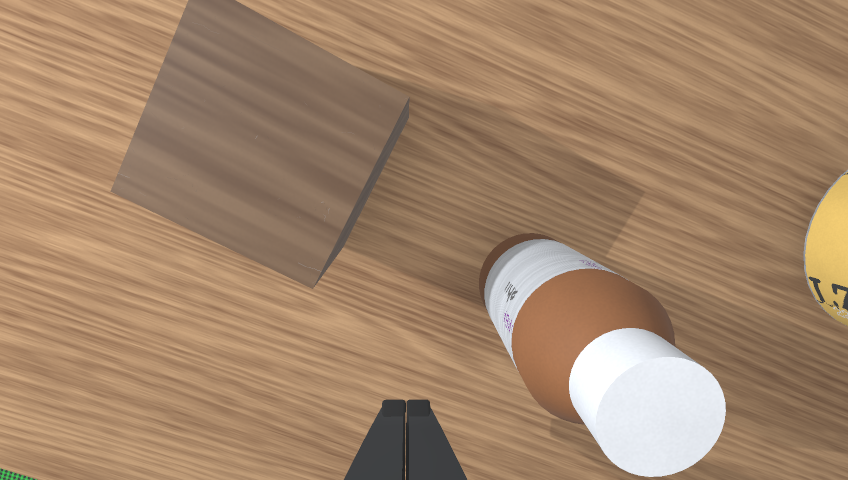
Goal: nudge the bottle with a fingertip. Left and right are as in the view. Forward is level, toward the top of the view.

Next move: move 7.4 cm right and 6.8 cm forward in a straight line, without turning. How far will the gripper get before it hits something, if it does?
About 3.0 cm
